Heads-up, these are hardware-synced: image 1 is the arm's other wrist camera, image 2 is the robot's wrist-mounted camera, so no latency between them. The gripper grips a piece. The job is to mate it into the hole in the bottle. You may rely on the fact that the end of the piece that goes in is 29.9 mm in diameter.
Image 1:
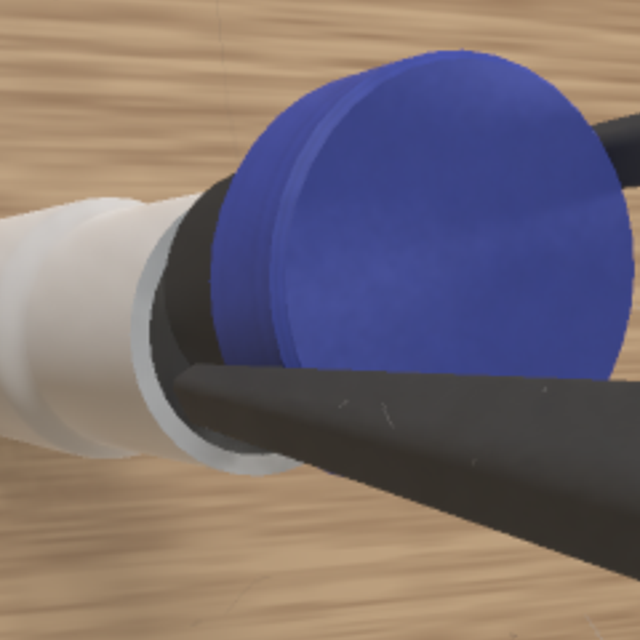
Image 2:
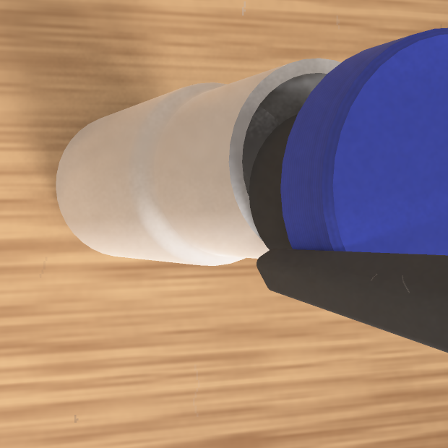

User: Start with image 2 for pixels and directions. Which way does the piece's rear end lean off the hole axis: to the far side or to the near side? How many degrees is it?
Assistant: 0°
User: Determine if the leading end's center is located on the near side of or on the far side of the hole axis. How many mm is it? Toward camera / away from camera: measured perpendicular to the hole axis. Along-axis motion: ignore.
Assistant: 0.7 mm to the near side
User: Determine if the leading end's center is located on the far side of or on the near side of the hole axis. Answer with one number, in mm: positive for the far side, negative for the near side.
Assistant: -0.7
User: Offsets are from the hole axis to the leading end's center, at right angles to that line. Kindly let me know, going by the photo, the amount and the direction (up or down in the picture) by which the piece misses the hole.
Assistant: Down, 5.3 mm
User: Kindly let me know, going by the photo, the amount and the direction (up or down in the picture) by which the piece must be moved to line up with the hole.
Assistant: Up, 5.3 mm
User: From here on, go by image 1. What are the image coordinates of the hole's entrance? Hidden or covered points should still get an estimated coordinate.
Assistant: x=261, y=330
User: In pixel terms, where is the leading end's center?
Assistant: x=269, y=286
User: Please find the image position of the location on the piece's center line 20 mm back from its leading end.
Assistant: x=383, y=279
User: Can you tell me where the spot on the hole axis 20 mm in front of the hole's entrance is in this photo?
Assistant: x=372, y=332
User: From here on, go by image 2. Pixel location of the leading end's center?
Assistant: x=322, y=192
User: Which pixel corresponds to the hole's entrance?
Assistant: x=320, y=161
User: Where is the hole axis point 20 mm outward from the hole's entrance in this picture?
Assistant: x=398, y=151
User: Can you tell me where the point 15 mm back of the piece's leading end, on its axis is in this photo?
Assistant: x=379, y=188
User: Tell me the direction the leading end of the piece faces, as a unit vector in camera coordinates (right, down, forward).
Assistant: [-0.29, -0.06, 0.96]
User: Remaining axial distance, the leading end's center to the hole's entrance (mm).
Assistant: 1.1 mm
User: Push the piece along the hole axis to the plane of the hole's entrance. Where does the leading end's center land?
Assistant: x=318, y=192
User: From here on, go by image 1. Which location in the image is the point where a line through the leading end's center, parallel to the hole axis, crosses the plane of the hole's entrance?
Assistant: x=264, y=286
